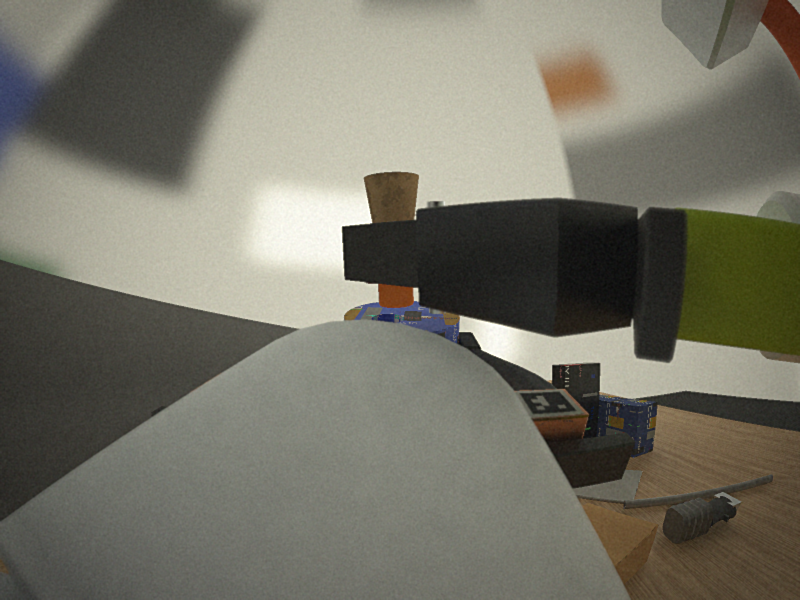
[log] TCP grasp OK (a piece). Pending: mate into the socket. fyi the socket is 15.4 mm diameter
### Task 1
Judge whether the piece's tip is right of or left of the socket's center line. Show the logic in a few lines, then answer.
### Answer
Tip at x=396, y=304, socket at x=387, y=318
Gap along the axis ≈ 10.1 mm
Pushed straight in, it lands at x=396, y=326
Its miss has a component of 8.6 px right
Scale that way ≈ 2.2 px/mm
Offset = 8.6 / 2.2 = 3.9 mm
Final answer: right
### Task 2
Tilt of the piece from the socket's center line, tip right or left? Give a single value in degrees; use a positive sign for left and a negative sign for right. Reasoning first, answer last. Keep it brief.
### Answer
Tip at x=396, y=304
50 mm back along its center line: x=391, y=185
If it were straight, that would be at x=396, y=185
The difference has a component of 5.0 px left
At about 2.44 px/mm, that's 5.0 / 2.44 = 2.0 mm
Its rear end leans asin(2.0 / 50) = 2° that way, so its tip points right
Final answer: -2
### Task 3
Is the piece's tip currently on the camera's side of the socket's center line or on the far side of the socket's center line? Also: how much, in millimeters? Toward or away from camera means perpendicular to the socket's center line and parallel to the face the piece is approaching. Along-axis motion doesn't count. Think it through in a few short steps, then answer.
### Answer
Tip at x=396, y=304, socket at x=387, y=318
Gap along the axis ≈ 10.1 mm
Pushed straight in, it lands at x=396, y=326
Its miss has a component of 8.1 px towards the camera
Scale that way ≈ 0.68 px/mm
Offset = 8.1 / 0.68 = 11.9 mm
Final answer: 11.9 mm to the camera's side
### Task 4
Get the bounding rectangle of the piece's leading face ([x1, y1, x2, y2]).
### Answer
[379, 300, 412, 308]
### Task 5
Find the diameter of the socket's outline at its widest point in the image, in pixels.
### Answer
32
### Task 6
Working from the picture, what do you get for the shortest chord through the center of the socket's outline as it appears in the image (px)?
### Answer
10
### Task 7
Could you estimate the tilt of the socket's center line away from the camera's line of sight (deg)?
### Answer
73
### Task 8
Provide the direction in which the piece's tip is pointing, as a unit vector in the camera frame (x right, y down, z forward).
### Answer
[0.04, 0.98, 0.21]
